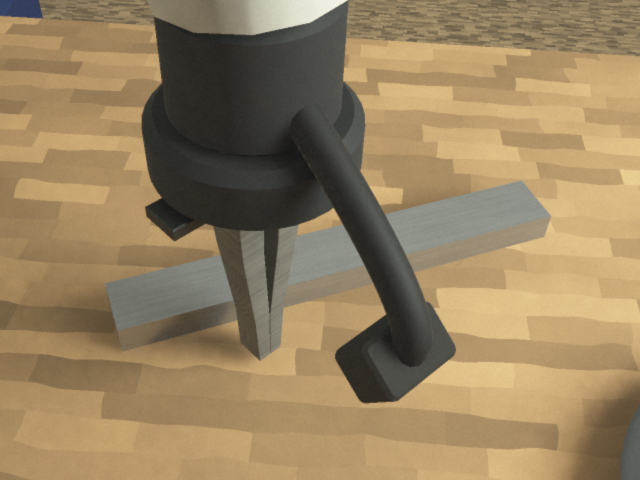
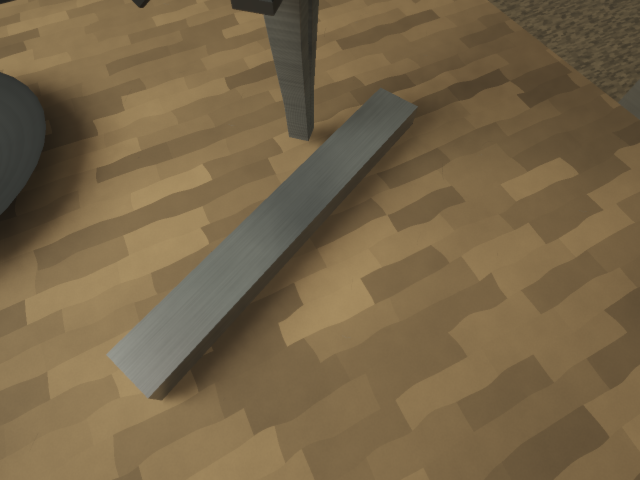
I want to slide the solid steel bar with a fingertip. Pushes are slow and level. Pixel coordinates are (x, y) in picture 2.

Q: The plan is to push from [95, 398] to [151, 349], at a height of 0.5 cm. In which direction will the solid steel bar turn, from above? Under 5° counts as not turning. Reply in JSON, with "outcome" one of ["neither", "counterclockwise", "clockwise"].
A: {"outcome": "neither"}
